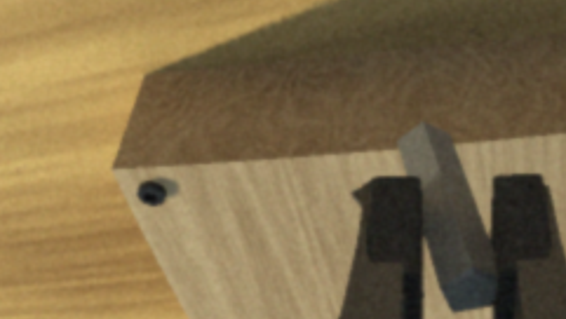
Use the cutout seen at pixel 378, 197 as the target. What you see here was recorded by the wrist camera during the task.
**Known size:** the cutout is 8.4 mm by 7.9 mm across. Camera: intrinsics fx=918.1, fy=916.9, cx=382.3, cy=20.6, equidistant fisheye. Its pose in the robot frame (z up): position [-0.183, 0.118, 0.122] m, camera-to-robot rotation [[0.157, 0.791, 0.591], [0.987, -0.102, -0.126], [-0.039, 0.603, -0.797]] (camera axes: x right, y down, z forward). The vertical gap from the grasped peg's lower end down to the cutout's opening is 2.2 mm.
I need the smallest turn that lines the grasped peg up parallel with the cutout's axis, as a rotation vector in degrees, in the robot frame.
[12, 7, 0]
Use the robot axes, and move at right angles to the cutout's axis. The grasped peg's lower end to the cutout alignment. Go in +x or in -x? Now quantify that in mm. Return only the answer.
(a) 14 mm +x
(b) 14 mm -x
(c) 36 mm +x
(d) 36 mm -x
a
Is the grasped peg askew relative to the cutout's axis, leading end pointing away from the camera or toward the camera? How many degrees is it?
9° away
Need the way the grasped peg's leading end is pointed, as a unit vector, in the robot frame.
[0.12, -0.21, -0.97]
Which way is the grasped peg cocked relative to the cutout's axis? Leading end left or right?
left
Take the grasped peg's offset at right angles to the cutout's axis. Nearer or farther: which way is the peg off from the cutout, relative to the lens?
Nearer
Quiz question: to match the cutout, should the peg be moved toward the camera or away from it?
Away from it
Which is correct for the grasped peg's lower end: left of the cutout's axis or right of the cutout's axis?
right
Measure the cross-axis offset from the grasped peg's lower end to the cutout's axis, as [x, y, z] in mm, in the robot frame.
[13.6, -8.9, 0.0]
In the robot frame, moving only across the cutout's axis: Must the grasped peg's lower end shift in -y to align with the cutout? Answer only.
yes
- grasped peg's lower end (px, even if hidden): (423, 142)
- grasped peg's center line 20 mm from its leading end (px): (452, 231)
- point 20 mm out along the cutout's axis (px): (373, 298)
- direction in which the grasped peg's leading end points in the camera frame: [-0.15, -0.47, 0.87]
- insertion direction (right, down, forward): [0.04, -0.60, 0.80]
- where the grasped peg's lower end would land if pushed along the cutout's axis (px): (423, 132)
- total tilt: 14°
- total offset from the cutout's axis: 16 mm
